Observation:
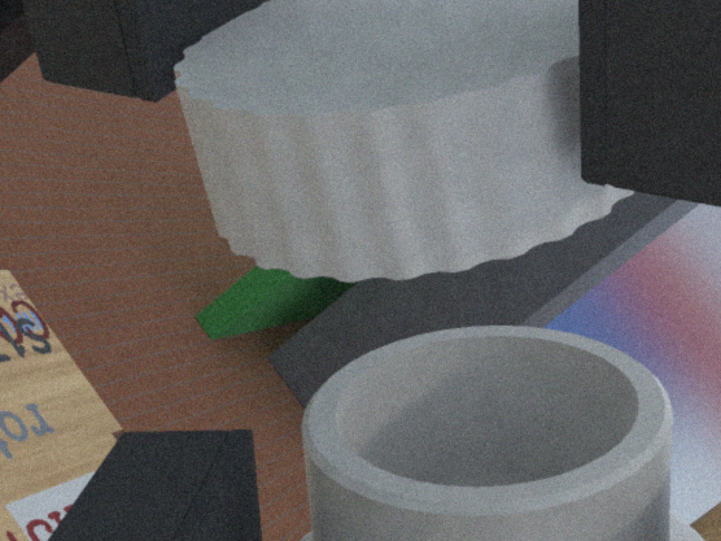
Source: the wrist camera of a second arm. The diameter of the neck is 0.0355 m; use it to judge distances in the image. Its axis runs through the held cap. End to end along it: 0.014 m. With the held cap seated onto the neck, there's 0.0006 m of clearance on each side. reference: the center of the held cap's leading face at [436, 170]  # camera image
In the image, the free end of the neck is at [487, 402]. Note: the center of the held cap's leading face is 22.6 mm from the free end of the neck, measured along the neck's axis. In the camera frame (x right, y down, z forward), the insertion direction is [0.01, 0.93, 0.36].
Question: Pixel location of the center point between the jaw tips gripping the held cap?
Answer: [419, 86]

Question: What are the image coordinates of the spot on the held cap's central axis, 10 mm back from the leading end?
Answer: [416, 68]

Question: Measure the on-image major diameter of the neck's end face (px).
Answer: 355 px

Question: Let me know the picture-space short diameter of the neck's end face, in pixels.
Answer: 176 px

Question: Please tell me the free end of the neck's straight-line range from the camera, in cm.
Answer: 12.3 cm

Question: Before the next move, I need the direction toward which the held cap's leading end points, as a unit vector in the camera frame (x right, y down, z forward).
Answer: [0.13, 0.88, 0.45]

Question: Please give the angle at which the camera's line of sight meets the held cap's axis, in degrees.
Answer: 67°

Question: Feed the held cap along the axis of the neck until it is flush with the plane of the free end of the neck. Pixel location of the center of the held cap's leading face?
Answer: [447, 386]

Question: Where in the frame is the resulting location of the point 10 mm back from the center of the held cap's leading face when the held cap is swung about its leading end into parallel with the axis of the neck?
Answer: [431, 64]

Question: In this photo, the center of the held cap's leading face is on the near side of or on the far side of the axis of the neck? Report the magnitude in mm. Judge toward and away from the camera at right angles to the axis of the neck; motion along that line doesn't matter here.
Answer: far side, 3.6 mm

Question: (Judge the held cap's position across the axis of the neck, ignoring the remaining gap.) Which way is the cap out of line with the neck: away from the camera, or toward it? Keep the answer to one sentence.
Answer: It is out of line away from the camera.

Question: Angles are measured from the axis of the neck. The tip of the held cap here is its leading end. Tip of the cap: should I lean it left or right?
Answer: Left.

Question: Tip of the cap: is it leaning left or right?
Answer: Right.

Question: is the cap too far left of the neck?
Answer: yes

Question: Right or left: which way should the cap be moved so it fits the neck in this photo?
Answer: right

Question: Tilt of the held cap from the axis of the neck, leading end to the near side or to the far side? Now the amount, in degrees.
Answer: far side, 5°
